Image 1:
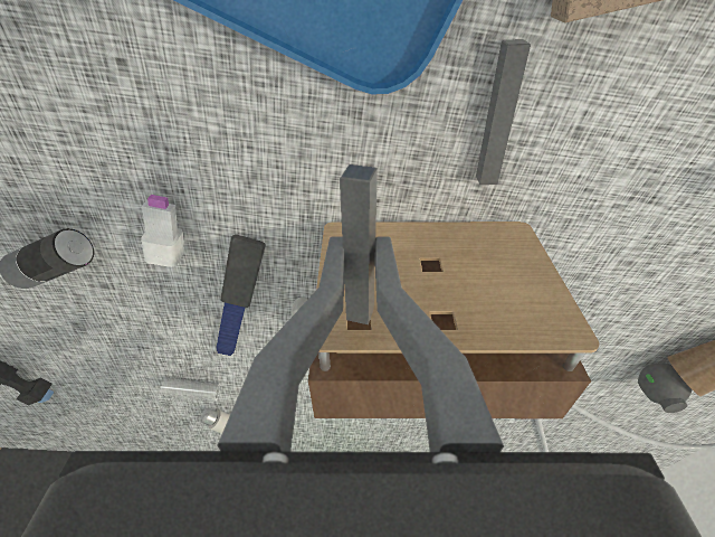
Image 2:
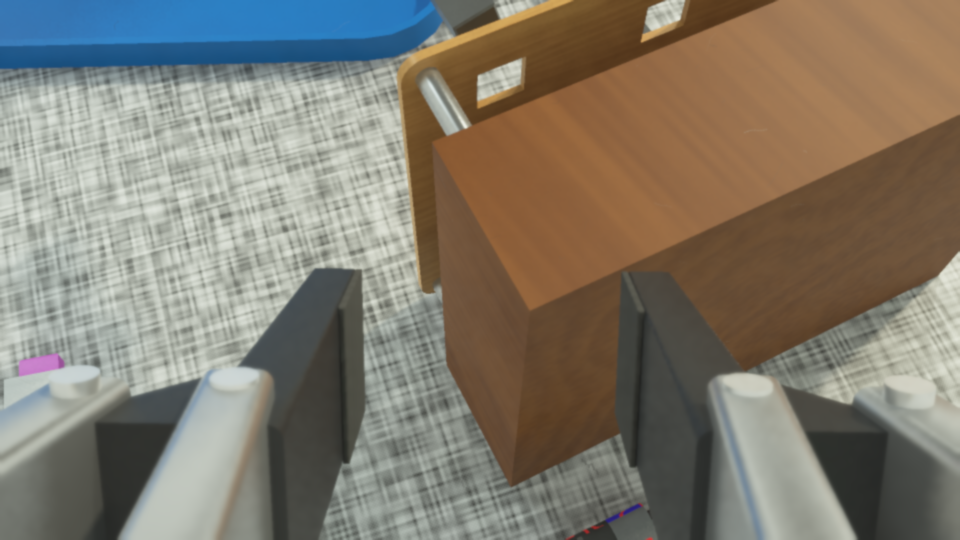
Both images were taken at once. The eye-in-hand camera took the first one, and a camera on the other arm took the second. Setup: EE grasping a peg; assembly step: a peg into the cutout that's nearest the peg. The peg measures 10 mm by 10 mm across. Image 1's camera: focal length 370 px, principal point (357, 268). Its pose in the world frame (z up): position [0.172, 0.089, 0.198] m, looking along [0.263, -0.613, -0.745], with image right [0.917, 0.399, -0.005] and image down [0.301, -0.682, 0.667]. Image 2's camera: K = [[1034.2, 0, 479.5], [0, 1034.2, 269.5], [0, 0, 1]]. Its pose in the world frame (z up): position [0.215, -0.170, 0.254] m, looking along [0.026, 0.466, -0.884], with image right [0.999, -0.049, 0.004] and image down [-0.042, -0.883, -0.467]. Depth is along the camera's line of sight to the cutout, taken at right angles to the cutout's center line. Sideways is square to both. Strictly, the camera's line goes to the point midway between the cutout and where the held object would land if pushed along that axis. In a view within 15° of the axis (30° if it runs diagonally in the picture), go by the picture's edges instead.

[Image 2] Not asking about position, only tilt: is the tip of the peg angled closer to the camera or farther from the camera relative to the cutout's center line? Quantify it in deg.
0°

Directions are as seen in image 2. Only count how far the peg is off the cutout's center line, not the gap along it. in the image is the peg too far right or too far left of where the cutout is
too far right

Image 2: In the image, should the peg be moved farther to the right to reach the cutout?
No

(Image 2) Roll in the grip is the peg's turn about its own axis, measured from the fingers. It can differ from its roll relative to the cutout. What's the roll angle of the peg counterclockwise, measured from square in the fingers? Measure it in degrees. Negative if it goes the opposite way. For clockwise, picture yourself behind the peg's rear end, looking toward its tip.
-16

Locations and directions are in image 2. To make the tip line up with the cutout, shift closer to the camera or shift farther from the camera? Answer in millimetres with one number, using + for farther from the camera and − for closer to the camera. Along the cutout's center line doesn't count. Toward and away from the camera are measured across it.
+4.0

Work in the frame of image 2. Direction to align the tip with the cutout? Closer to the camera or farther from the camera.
farther

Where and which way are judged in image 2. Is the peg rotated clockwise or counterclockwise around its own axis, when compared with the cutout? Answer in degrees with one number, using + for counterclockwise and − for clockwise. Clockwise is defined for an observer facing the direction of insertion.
-16

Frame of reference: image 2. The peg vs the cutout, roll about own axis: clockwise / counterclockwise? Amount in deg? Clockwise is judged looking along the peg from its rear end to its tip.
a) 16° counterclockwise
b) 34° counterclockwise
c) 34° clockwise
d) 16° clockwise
d
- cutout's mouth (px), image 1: (359, 320)
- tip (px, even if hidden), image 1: (360, 314)
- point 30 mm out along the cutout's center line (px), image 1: (358, 273)
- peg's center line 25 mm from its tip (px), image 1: (359, 273)
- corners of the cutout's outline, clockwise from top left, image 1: (347, 311), (370, 311), (370, 329), (347, 329)
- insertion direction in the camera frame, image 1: [0.01, 0.74, 0.67]
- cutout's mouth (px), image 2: (496, 76)
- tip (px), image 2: (480, 30)
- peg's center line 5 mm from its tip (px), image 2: (469, 13)
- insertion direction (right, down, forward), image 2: [0.45, 0.79, -0.42]
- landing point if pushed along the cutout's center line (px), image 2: (500, 60)
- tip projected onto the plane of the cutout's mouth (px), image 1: (360, 327)

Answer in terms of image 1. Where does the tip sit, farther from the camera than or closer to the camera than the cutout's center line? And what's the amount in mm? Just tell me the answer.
4.5 mm closer

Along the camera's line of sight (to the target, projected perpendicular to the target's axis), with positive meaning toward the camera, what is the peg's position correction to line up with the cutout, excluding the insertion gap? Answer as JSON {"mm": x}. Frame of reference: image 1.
{"mm": -4.5}

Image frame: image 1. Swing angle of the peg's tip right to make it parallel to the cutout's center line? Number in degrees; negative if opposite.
0

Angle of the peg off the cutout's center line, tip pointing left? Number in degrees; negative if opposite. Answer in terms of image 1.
0
